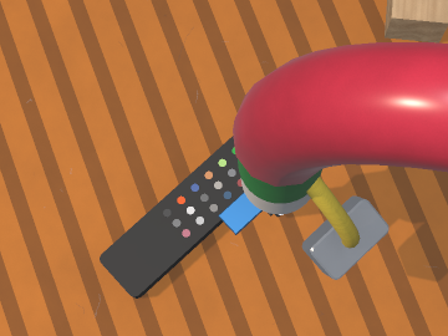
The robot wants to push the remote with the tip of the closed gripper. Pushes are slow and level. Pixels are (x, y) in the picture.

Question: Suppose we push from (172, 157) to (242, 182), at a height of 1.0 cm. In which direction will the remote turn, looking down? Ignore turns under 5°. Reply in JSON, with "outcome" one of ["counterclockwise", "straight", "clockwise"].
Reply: {"outcome": "clockwise"}
